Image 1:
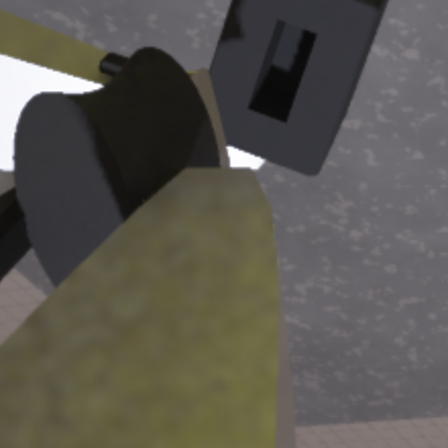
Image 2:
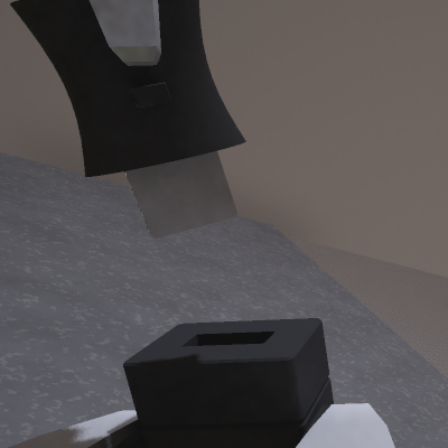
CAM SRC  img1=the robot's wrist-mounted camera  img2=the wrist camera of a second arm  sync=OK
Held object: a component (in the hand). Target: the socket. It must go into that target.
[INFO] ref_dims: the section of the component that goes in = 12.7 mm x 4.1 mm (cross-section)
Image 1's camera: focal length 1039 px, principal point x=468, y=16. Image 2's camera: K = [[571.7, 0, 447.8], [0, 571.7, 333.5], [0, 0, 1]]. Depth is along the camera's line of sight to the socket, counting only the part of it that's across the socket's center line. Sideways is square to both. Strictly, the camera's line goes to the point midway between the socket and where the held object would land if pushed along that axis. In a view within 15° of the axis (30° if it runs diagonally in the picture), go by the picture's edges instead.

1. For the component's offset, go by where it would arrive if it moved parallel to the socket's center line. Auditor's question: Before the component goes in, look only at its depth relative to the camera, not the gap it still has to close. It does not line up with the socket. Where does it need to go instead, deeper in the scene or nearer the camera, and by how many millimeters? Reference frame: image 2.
Deeper in the scene, 4 mm
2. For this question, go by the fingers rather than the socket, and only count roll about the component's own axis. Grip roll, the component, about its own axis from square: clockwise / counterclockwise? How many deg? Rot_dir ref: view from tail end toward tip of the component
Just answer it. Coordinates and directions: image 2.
9° counterclockwise
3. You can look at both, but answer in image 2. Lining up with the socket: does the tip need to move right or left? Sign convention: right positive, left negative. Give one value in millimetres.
2
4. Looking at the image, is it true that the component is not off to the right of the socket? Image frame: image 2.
Yes
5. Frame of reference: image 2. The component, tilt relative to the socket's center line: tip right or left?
right
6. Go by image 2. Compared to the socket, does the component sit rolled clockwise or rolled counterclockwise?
counterclockwise
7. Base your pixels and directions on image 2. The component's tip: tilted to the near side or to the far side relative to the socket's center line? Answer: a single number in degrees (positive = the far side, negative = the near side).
4
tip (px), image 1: x=204, y=119
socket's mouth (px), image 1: x=281, y=71
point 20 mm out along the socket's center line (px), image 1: x=243, y=127
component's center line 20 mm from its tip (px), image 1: x=129, y=170
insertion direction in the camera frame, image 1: [0.06, -0.29, 0.95]
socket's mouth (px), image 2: x=229, y=338
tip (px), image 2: x=194, y=225
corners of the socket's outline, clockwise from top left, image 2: x=181, y=346, x=197, y=334, x=275, y=331, x=264, y=343
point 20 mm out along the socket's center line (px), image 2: x=205, y=223
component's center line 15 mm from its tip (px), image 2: x=157, y=123
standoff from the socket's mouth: 21 mm
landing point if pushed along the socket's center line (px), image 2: x=221, y=348
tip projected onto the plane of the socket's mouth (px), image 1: x=249, y=63
